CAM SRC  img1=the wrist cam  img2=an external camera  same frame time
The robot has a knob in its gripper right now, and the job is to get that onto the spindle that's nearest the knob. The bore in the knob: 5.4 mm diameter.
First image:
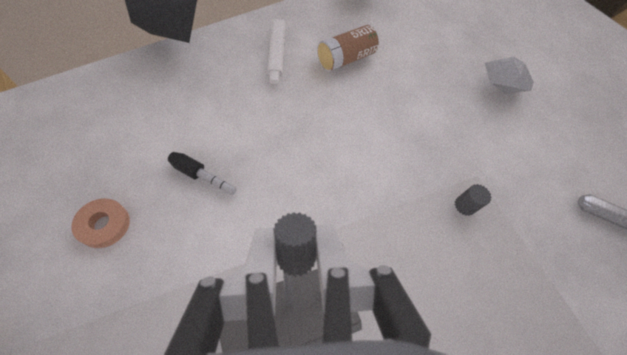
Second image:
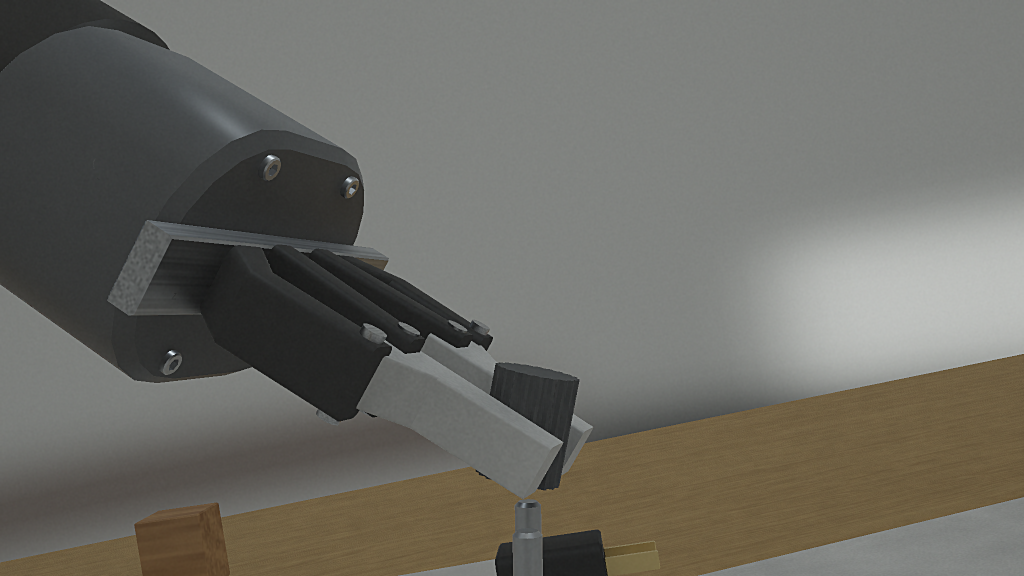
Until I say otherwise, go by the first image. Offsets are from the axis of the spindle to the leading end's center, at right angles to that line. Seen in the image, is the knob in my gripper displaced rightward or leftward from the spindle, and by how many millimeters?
Rightward, 3.5 mm
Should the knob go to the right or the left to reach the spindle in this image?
The left
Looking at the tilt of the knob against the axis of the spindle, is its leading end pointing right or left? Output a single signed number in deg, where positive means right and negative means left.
2
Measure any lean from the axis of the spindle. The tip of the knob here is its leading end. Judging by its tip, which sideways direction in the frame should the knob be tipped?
Left
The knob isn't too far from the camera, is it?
No, it isn't.
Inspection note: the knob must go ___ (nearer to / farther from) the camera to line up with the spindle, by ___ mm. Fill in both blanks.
Farther from, 0.8 mm
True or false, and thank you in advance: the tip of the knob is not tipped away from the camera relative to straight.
True
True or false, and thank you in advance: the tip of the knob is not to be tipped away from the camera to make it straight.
False
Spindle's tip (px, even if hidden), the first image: (288, 262)
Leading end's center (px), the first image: (296, 259)
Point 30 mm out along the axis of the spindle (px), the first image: (287, 231)
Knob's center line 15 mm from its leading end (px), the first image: (295, 237)
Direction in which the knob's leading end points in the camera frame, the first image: [0.00, 0.73, 0.69]
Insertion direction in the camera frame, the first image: [-0.05, 0.58, 0.82]
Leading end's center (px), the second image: (517, 477)
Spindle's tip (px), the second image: (527, 501)
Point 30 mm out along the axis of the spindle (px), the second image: (524, 346)
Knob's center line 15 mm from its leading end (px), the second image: (531, 400)
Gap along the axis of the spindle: 5.2 mm
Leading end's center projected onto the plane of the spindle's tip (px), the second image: (517, 504)
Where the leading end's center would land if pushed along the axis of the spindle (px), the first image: (296, 263)
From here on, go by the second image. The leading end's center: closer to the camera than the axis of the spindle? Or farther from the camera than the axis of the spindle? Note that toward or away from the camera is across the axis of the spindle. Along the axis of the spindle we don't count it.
Closer
